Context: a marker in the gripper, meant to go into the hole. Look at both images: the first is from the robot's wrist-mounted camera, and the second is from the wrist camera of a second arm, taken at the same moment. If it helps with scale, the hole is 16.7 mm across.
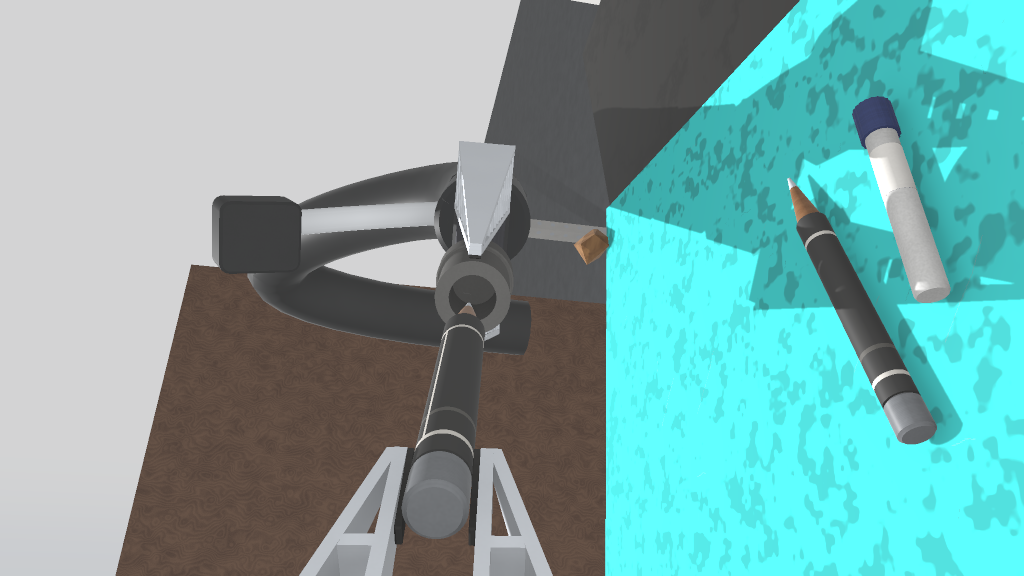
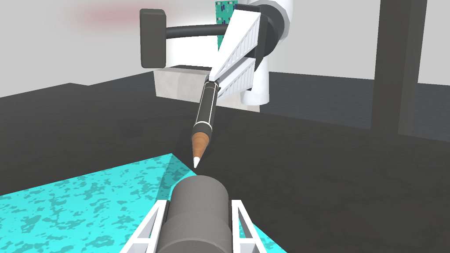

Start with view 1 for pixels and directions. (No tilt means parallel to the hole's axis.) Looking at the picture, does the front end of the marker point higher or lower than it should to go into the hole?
higher
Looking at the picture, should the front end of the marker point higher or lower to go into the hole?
lower
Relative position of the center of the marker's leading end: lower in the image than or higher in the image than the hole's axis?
higher
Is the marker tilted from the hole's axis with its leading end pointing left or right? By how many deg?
right, 1°
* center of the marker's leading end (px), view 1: (469, 304)
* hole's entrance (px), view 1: (472, 298)
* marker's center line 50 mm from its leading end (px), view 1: (460, 359)
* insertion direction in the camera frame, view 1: [-0.01, -0.23, 0.97]
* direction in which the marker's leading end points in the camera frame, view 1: [0.00, -0.27, 0.96]
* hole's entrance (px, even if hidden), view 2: (200, 198)
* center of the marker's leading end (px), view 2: (195, 167)
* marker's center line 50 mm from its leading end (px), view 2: (204, 122)
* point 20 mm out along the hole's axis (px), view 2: (202, 173)
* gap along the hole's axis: 24.9 mm
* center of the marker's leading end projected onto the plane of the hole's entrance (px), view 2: (191, 197)
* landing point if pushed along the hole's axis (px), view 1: (471, 286)
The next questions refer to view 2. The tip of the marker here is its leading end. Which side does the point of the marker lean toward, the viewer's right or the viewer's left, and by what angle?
The viewer's left, 2°
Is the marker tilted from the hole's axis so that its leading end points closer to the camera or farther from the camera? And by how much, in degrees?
farther, 1°
